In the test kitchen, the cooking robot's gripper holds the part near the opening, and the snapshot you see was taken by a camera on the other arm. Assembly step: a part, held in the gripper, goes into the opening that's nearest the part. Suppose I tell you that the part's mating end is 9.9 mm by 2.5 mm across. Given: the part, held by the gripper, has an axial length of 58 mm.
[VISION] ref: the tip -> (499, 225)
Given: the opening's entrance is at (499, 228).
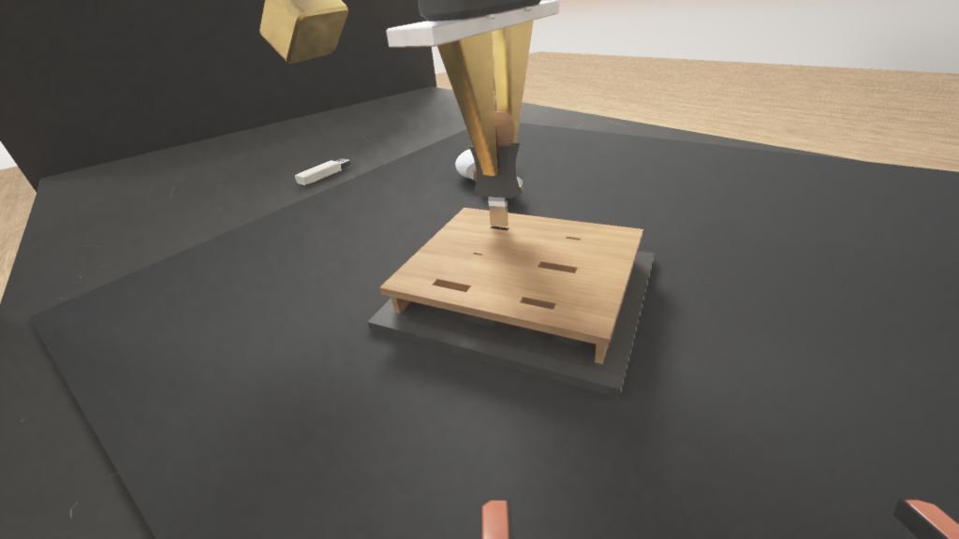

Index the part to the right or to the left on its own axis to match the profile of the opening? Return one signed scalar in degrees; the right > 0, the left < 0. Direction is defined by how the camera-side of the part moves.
5
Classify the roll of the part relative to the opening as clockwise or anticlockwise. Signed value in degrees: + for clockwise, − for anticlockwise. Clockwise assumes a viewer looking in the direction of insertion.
5
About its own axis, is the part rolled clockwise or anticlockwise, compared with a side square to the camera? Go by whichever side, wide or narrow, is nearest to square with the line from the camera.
clockwise
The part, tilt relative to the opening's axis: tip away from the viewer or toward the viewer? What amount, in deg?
toward, 11°
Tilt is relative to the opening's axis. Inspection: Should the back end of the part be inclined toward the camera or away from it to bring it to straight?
The back end should be inclined 11° toward the camera.
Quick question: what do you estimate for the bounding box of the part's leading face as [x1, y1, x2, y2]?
[490, 224, 507, 226]
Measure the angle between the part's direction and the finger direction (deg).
11°
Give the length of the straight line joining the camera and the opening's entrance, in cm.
23.6 cm
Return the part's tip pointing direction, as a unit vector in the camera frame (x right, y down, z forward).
[0.08, 0.92, 0.38]
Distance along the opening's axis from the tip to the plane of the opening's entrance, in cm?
0.2 cm
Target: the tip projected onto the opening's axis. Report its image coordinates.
(499, 225)
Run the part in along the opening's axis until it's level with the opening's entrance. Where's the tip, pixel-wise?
(499, 228)
